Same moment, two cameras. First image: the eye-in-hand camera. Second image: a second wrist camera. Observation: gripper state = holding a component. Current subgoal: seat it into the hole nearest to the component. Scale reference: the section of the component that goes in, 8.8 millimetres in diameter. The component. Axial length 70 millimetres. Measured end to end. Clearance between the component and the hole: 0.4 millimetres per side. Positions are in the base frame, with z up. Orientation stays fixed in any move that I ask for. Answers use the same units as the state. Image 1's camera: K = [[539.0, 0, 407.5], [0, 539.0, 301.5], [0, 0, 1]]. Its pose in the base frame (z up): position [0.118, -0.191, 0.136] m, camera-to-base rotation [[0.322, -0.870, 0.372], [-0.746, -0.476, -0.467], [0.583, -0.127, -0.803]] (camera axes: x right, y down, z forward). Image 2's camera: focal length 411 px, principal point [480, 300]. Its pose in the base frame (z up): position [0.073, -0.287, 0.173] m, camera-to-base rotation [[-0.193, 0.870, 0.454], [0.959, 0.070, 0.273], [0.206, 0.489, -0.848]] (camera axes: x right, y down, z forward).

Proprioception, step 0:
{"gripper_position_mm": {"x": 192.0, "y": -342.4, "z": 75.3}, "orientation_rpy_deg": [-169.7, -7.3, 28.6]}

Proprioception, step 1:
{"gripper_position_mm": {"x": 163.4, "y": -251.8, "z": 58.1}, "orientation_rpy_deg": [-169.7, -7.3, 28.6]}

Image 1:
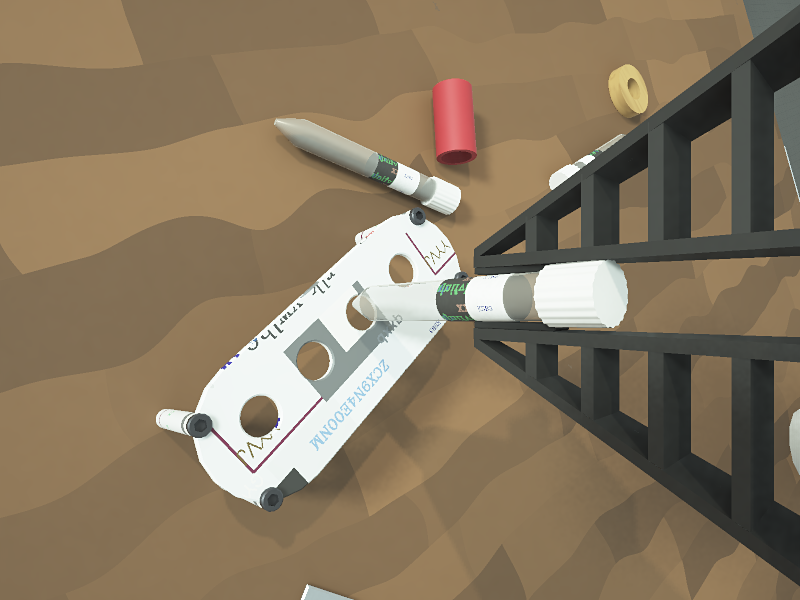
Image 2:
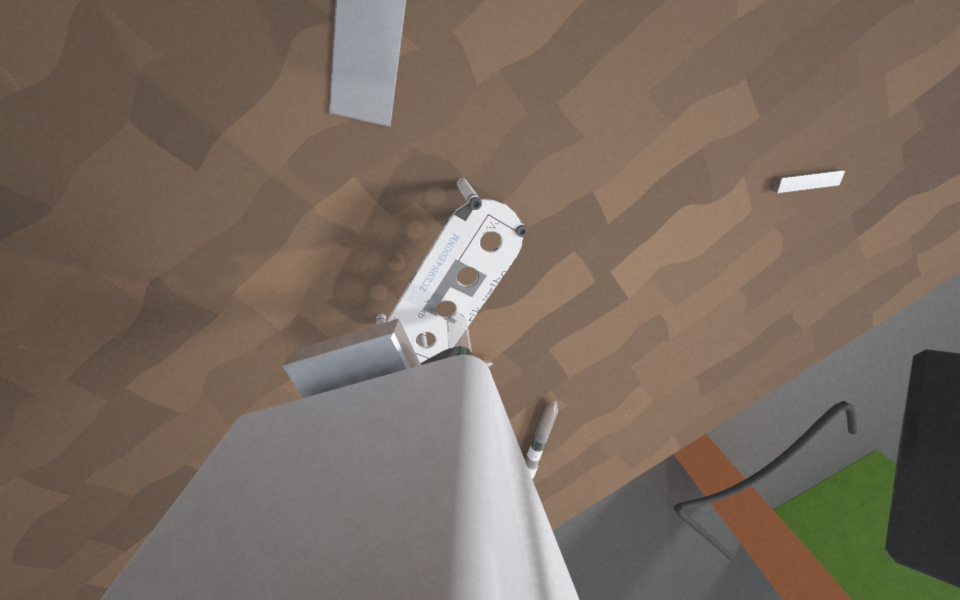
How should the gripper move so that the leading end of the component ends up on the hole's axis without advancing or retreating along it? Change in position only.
{"x": 0.1, "y": -4.1, "z": 0.0}

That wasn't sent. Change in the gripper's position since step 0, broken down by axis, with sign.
{"x": -28.6, "y": 90.6, "z": -17.2}
